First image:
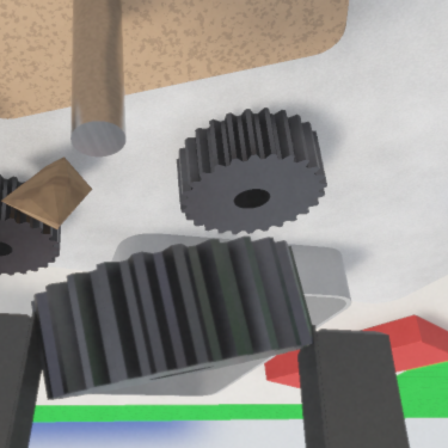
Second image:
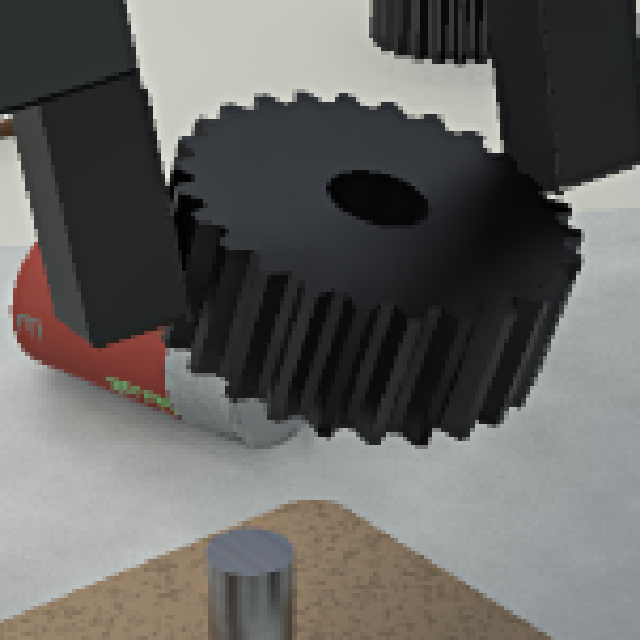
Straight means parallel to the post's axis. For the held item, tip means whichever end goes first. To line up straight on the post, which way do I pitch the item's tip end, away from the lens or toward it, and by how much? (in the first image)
Away from the lens, 12°

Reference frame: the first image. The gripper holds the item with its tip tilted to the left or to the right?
The tip is tilted to the left.

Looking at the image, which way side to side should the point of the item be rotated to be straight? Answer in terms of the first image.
Right

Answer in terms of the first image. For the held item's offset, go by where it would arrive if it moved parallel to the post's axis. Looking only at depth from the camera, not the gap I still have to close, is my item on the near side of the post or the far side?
It's on the far side.

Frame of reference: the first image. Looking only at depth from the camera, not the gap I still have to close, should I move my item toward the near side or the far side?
Toward the near side.

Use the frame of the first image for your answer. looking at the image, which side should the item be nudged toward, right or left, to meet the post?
left

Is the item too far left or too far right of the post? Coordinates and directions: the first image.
right

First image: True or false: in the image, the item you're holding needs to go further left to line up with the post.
True
